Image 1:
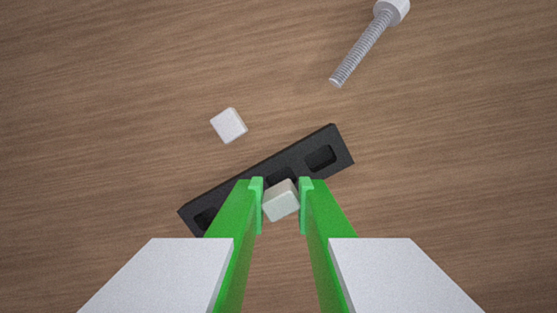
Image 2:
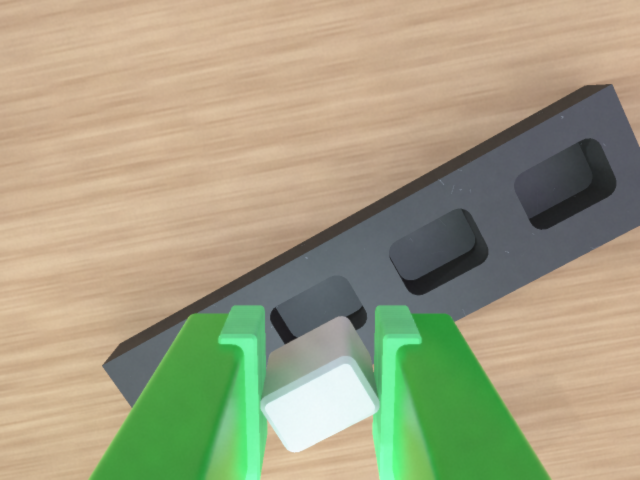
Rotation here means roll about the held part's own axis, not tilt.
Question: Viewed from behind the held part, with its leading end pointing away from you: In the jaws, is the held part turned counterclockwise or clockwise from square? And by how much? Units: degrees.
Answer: 30° counterclockwise
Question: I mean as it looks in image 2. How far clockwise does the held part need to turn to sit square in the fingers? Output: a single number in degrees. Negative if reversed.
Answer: 30
